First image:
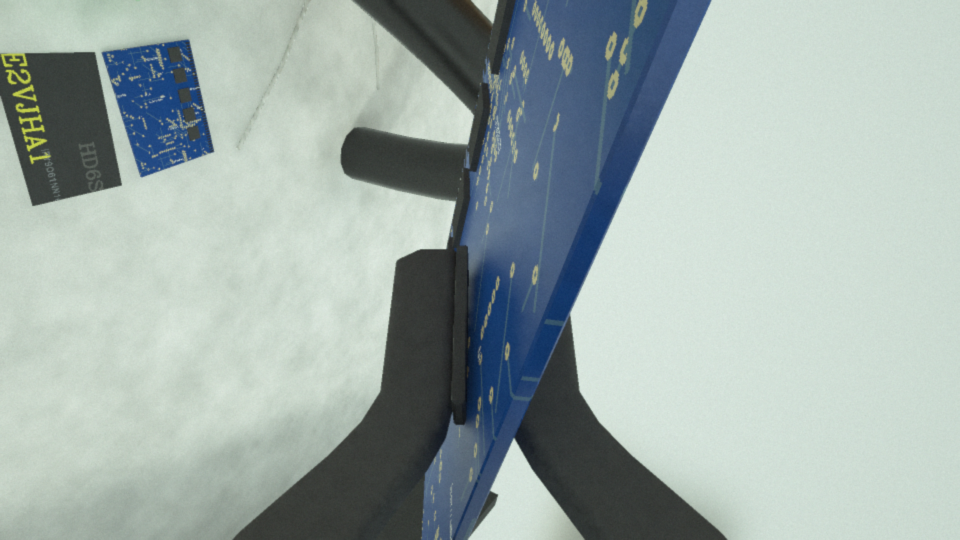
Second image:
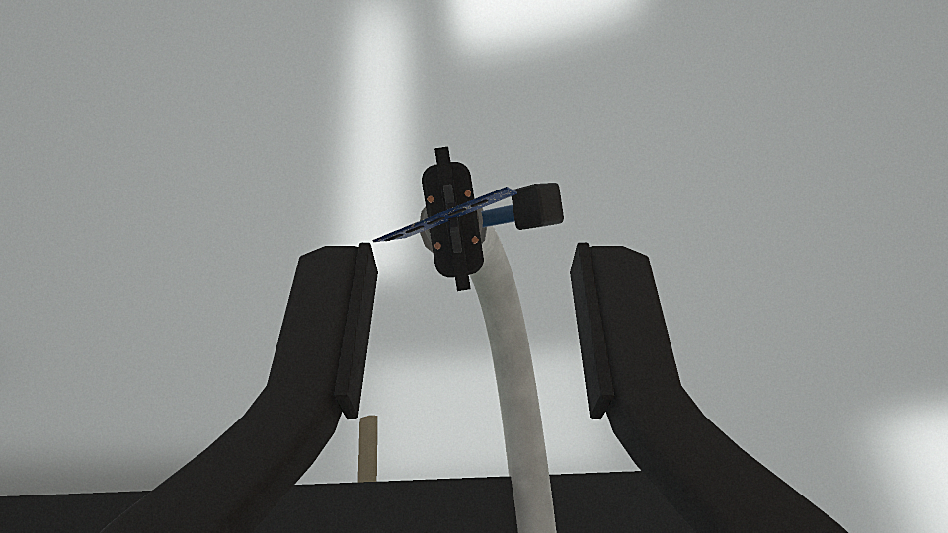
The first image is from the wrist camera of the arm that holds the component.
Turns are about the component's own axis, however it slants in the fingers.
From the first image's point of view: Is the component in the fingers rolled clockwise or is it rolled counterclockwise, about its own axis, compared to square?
clockwise
